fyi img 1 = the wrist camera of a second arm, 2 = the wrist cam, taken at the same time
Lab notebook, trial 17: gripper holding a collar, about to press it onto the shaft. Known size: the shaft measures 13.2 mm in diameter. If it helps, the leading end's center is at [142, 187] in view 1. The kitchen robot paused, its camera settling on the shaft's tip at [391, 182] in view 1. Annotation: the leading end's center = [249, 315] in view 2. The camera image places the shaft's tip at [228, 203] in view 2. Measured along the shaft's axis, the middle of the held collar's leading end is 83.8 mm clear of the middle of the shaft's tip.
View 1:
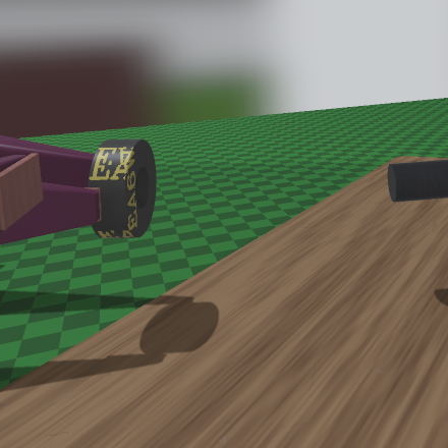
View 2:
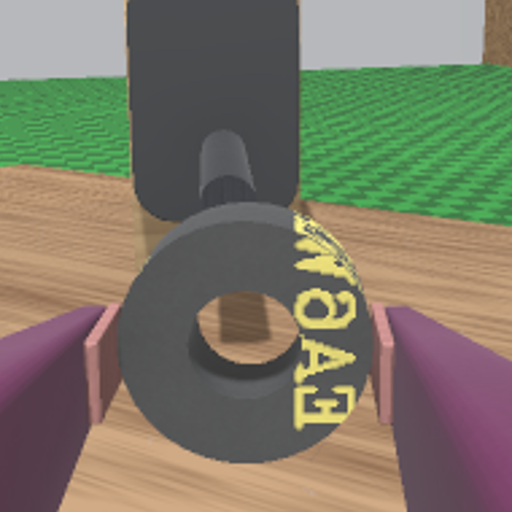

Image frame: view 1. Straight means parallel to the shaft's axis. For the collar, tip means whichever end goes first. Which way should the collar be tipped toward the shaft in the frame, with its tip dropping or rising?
rising

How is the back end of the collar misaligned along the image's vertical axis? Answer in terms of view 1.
Tilted up

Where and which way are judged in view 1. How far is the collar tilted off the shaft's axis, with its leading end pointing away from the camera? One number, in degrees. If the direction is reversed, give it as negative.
-5

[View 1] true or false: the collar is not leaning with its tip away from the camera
true

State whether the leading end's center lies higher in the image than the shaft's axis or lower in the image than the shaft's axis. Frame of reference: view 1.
higher

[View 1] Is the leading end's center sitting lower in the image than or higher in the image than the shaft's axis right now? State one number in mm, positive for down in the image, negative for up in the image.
-4.7

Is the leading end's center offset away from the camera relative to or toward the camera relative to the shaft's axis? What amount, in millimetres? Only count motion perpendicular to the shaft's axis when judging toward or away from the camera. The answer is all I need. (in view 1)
toward, 2.4 mm

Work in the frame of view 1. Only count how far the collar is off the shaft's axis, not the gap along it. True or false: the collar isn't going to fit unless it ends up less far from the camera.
False
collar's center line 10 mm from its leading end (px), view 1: [111, 188]
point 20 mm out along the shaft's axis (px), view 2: [230, 226]
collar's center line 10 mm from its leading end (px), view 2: [245, 342]
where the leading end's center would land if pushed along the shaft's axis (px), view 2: [232, 181]
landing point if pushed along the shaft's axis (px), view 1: [391, 169]
